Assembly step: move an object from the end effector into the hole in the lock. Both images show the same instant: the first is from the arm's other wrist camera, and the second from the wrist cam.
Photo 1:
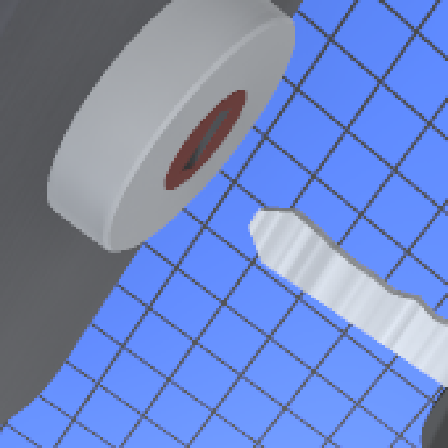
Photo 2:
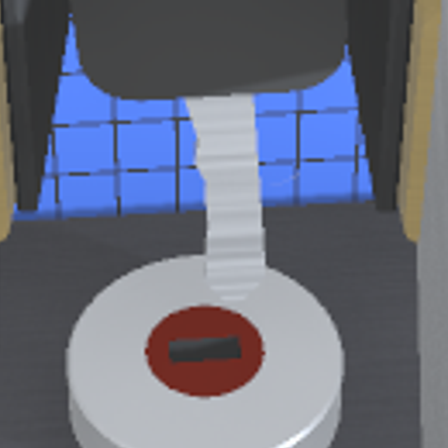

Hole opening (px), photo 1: (205, 140)
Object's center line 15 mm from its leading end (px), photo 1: (375, 298)
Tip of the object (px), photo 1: (256, 216)
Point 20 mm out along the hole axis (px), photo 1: (362, 265)
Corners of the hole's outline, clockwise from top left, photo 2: (168, 340), (238, 336), (242, 358), (170, 363)

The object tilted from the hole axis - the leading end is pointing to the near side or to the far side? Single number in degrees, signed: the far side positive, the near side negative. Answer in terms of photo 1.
1
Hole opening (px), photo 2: (204, 349)
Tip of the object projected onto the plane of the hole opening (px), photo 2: (233, 349)
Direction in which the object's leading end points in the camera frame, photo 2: [0.07, 0.89, 0.45]

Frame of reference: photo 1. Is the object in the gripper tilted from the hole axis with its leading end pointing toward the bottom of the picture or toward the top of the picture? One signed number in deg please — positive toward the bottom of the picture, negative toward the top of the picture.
4

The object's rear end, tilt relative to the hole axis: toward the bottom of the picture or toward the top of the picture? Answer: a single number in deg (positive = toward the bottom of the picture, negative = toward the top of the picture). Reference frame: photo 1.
-4

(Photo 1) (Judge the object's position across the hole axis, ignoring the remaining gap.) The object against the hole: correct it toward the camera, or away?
toward the camera
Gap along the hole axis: 8 mm
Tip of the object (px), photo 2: (233, 292)
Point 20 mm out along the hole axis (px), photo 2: (204, 208)
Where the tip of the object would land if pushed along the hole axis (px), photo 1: (189, 163)
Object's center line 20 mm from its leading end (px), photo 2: (221, 142)

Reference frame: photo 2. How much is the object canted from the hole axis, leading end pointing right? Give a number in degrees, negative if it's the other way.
4

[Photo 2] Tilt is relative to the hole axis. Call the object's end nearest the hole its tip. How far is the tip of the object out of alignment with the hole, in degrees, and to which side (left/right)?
4 degrees, right
